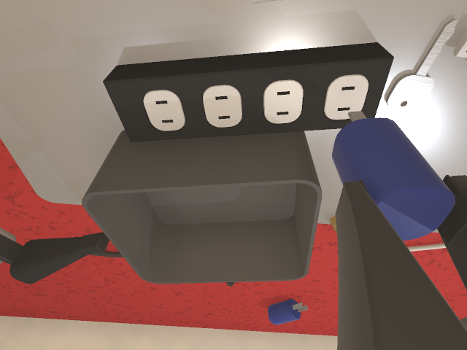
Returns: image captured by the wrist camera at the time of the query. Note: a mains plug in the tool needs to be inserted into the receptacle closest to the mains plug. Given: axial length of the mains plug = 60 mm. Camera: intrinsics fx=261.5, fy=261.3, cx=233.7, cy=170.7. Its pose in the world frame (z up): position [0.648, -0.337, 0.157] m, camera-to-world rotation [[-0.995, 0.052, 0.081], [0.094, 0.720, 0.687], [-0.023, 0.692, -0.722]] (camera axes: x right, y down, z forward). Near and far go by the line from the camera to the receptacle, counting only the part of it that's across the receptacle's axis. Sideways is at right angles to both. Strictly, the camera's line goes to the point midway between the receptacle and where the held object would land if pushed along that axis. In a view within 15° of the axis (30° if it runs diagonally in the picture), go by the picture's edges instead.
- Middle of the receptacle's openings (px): (345, 99)
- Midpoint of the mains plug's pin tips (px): (351, 123)
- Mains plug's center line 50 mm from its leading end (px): (393, 197)
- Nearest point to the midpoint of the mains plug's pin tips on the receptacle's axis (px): (357, 119)
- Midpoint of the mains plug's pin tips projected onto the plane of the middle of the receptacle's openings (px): (340, 102)

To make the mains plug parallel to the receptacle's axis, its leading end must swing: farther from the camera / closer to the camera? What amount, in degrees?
Closer, 1 degree

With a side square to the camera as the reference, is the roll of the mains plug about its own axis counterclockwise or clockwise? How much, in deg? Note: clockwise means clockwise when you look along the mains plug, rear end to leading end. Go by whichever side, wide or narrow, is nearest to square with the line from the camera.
Clockwise, 33 degrees

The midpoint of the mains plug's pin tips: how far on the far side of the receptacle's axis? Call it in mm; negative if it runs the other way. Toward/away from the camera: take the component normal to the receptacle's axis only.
0.4

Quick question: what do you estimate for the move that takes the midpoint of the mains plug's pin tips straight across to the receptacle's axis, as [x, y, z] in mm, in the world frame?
[-2.5, -2.1, 0.0]

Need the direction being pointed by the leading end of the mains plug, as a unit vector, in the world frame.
[0.00, 0.03, -1.00]

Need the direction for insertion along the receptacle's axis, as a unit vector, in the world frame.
[0.00, 0.00, -1.00]

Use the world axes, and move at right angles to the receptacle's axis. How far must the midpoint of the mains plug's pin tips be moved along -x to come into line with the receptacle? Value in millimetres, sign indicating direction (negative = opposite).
2.5
